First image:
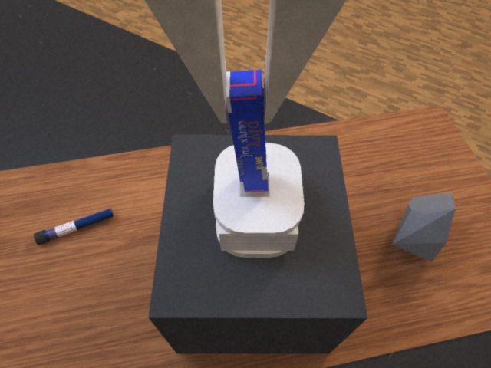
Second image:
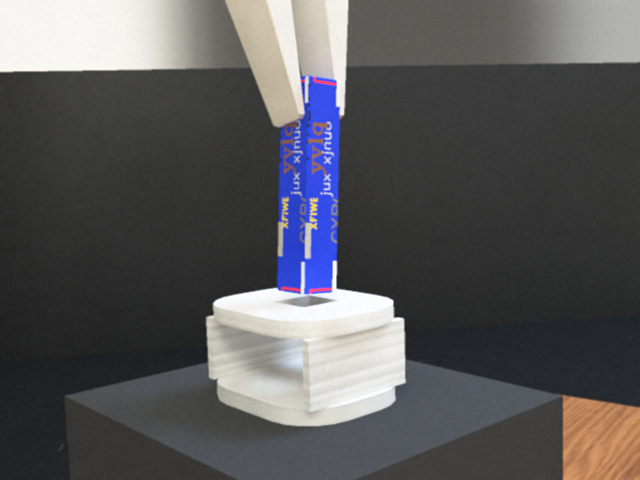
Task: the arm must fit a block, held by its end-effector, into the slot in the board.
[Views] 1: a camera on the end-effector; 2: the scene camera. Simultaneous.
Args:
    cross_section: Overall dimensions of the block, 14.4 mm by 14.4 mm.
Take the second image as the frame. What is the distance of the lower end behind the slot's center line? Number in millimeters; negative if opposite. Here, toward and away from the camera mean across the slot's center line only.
0.0
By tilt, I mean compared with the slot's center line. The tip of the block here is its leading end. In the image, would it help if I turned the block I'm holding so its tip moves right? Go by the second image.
Yes
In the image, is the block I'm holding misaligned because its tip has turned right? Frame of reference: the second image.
No
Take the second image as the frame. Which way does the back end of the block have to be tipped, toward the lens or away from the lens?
Toward the lens
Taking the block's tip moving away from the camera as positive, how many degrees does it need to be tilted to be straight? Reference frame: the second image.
4.1°
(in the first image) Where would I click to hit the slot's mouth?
(254, 184)
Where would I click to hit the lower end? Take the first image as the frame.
(254, 181)
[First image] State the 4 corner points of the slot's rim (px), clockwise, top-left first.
(239, 172), (268, 172), (269, 197), (239, 196)
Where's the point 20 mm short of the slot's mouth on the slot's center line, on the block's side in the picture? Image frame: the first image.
(255, 163)
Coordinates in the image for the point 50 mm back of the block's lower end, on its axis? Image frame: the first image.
(248, 121)
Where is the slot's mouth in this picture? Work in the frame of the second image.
(306, 301)
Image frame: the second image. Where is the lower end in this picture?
(306, 291)
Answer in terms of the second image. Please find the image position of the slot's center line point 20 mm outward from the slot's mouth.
(304, 244)
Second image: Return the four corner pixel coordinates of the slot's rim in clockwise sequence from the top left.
(273, 301), (309, 295), (340, 300), (304, 307)
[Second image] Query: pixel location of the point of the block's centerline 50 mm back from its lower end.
(309, 147)
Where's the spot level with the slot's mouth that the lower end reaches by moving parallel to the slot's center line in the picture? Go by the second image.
(306, 301)
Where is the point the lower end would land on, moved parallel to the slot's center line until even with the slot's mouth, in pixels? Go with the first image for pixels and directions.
(254, 184)
